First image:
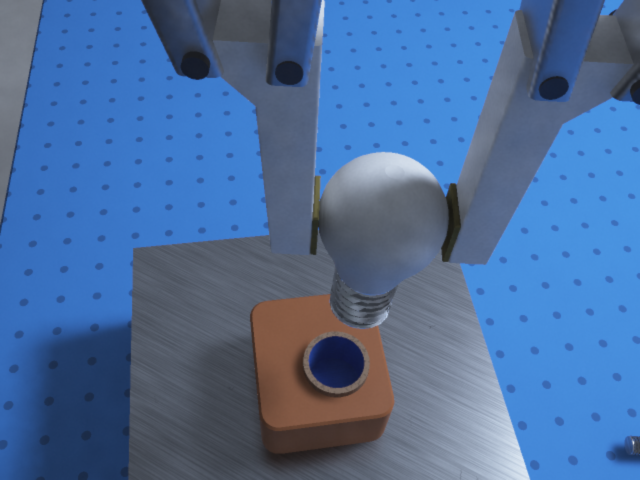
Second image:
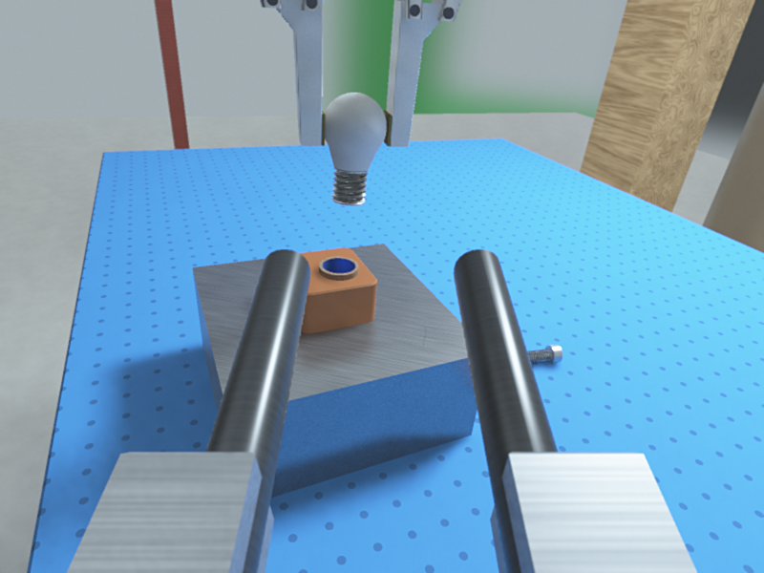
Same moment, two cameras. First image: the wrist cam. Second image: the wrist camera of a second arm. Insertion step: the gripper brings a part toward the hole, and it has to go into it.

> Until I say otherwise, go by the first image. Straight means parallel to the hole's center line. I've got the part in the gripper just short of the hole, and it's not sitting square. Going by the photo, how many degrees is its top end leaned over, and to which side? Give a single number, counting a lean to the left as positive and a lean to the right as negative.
-3°
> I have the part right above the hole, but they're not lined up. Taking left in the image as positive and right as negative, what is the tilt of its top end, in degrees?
-3°
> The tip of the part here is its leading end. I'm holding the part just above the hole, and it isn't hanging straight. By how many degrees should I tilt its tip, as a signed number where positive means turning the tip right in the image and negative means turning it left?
3°
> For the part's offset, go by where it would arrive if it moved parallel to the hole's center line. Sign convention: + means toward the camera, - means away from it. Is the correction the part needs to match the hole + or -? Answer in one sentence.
The correction is +.
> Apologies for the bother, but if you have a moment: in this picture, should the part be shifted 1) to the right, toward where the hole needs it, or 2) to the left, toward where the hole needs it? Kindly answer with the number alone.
2
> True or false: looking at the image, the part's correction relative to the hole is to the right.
False
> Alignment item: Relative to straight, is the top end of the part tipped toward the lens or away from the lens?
The top end is tipped 5° away from the lens.
